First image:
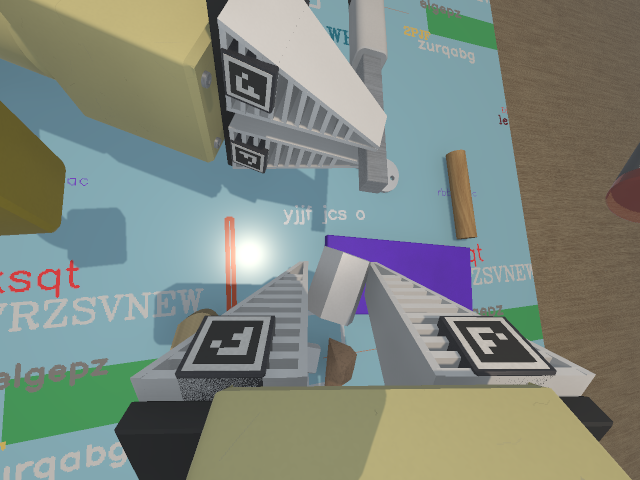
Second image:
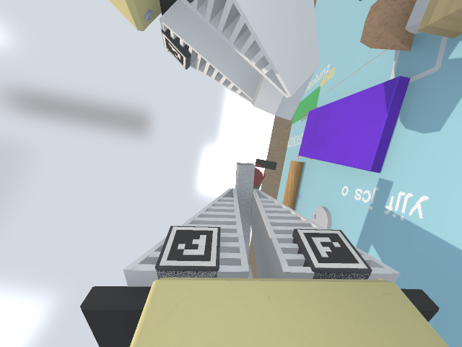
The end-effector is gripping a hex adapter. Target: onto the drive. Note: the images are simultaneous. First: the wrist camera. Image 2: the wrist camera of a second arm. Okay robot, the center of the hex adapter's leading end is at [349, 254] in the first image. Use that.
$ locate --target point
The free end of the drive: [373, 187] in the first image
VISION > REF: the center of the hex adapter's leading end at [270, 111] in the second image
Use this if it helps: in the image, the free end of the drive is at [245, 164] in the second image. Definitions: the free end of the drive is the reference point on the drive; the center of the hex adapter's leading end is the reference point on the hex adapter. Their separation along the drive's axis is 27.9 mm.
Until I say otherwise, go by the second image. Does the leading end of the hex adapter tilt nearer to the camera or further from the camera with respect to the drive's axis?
further

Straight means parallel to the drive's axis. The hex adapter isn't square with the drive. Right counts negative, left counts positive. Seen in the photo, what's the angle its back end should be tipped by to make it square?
19°

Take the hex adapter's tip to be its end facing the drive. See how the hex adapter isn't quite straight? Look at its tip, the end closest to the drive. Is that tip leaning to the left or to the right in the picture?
Left

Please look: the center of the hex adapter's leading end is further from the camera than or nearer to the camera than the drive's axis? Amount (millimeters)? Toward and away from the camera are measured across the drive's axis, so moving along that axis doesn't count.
nearer, 5.7 mm

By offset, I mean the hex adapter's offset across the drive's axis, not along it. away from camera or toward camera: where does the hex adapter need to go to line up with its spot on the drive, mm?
away from camera, 5.7 mm

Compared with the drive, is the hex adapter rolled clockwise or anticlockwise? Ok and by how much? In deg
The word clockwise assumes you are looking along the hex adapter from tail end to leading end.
0 deg
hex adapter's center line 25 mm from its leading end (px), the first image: [329, 310]
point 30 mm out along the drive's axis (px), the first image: [376, 255]
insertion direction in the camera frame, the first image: [0.02, -0.96, 0.28]
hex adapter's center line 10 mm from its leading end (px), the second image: [278, 91]
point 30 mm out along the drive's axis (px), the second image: [248, 108]
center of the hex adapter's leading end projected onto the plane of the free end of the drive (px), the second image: [265, 166]
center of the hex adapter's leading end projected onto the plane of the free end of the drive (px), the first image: [348, 194]

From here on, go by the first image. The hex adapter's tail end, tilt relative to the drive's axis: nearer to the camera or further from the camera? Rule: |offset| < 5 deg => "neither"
further

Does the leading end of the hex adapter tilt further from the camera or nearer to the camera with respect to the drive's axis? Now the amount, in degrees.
nearer, 10 deg
